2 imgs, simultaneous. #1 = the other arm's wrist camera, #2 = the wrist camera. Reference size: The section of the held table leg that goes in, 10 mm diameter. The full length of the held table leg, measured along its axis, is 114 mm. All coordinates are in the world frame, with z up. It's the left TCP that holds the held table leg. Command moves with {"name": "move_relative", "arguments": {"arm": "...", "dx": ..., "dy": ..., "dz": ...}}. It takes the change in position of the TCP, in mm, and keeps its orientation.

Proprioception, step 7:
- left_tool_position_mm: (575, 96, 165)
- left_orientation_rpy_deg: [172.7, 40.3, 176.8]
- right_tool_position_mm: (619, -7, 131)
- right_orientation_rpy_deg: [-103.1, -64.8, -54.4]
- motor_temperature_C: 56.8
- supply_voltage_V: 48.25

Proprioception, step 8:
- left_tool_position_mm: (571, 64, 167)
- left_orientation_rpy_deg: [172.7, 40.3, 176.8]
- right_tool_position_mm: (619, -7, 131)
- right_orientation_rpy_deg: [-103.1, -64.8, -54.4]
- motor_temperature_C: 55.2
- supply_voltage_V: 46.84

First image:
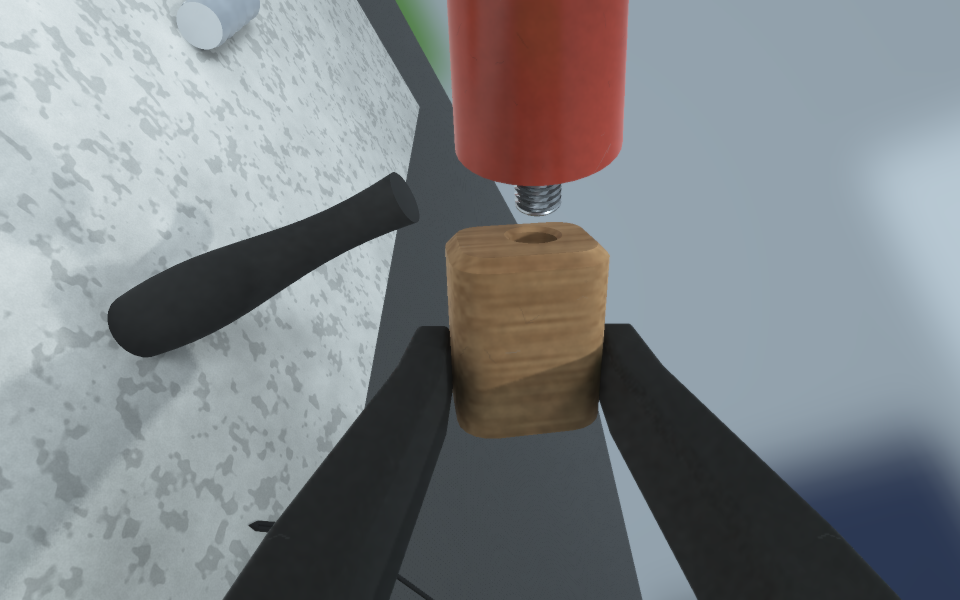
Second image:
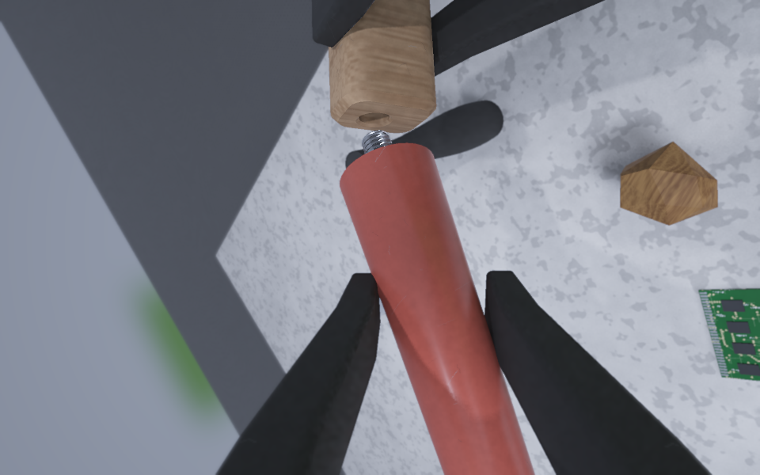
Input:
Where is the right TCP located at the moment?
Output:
(619, -7, 131)
